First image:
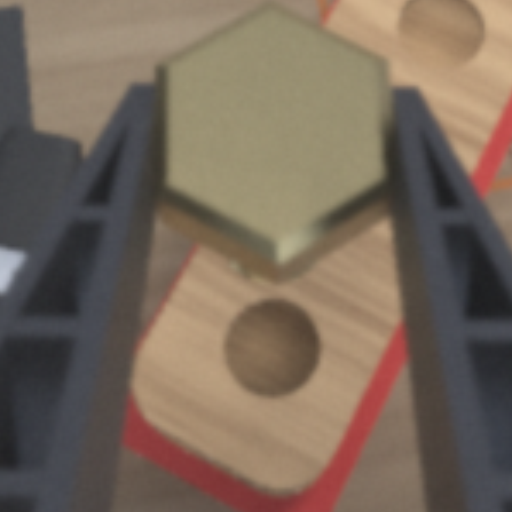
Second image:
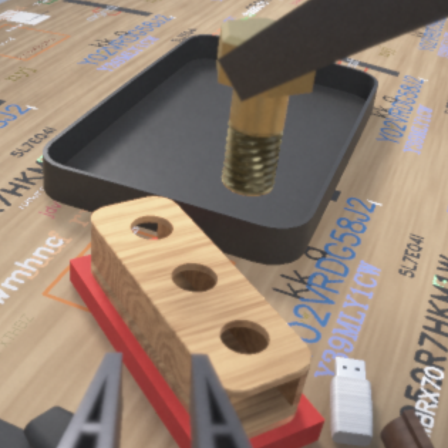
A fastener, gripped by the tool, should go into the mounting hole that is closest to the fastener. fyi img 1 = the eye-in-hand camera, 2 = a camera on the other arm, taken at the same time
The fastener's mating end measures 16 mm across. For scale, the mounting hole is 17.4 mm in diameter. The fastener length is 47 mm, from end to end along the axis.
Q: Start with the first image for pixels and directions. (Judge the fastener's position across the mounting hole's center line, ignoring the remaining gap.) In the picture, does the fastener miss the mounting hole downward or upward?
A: It misses upward in the picture.
